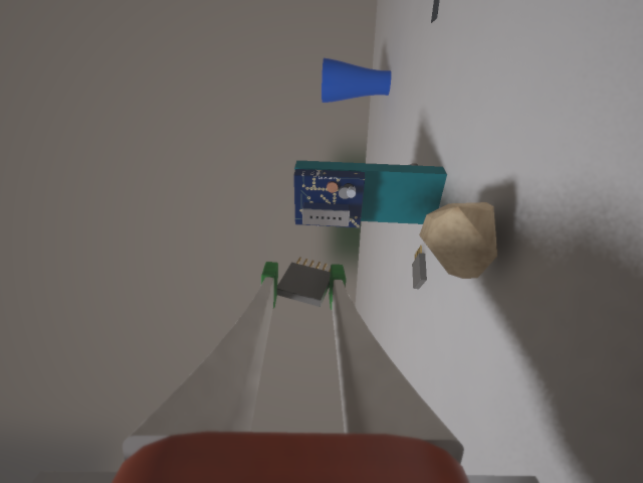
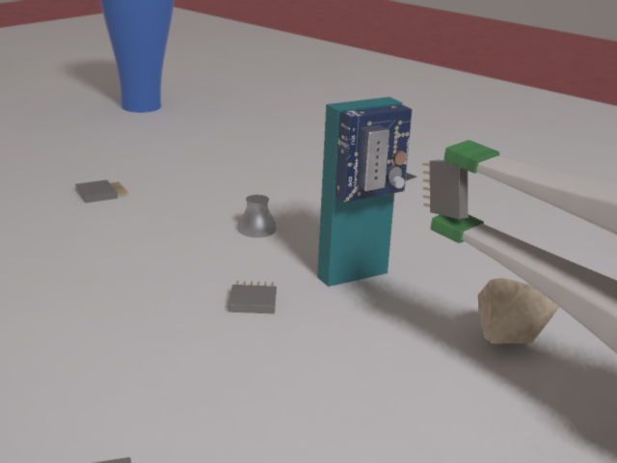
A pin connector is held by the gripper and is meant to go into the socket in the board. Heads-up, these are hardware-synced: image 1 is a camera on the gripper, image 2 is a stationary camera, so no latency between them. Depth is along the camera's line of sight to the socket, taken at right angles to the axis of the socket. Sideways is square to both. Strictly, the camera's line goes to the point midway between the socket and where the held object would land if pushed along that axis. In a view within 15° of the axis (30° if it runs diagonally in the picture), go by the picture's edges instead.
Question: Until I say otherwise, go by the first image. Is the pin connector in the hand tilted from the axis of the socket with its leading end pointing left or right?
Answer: right
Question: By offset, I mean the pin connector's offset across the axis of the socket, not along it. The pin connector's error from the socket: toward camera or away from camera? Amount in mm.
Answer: Away from camera, 2.6 mm.
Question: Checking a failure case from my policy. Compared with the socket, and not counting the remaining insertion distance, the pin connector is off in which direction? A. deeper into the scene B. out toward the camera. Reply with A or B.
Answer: A
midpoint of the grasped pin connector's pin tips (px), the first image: [316, 261]
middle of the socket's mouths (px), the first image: [325, 218]
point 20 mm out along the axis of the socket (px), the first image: [323, 236]
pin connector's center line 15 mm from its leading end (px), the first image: [306, 280]
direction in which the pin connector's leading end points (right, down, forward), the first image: [0.30, -0.56, 0.77]
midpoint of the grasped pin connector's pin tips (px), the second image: [423, 184]
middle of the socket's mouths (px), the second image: [377, 160]
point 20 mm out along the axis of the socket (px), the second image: [402, 174]
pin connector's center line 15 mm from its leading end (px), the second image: [445, 188]
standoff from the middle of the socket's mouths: 39.3 mm
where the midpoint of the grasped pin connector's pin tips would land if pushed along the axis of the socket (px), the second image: [373, 155]
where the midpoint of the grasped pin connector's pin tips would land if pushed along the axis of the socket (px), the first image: [321, 221]
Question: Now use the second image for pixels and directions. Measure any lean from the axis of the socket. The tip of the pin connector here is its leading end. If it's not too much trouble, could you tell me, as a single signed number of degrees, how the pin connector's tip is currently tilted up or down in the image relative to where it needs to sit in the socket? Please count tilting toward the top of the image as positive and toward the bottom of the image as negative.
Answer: -12°
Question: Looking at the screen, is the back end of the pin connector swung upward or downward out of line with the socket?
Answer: upward
